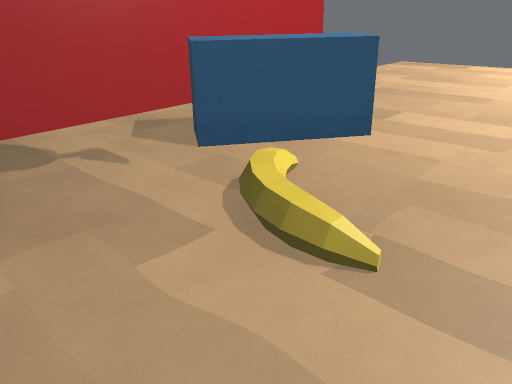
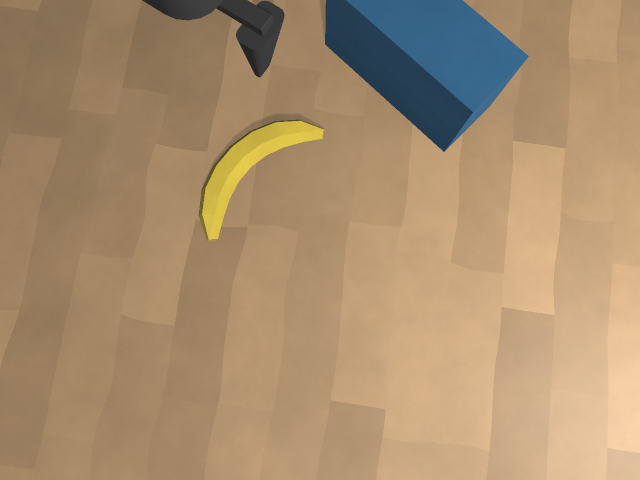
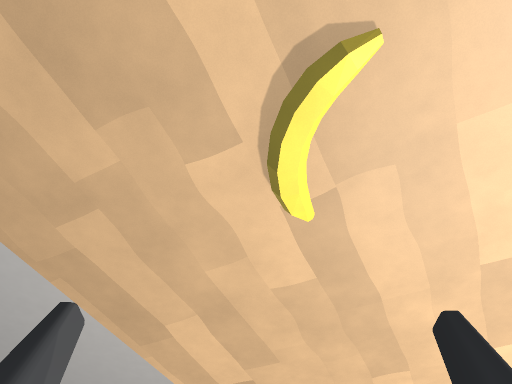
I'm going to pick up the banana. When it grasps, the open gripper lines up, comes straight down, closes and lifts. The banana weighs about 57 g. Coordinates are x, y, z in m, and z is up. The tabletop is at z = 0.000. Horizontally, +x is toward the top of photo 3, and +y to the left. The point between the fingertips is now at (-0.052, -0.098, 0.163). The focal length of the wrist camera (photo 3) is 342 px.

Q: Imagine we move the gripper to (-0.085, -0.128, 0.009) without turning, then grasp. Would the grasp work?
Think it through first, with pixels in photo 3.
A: Open fingertips: (233, 151) and (376, 153)
Their height above the table: 0.009 m
Way in: clear.
The fingers overlap it by 0.016 m from their tips.
Width at the pads: 0.027 m
Once gripped, the pads press on it head-on.
Weight: about 57 g
Center of mass: (302, 139), 0.014 m horizontally from the middle of where it's gripped
The pads can hold that.
Answer: Yes.
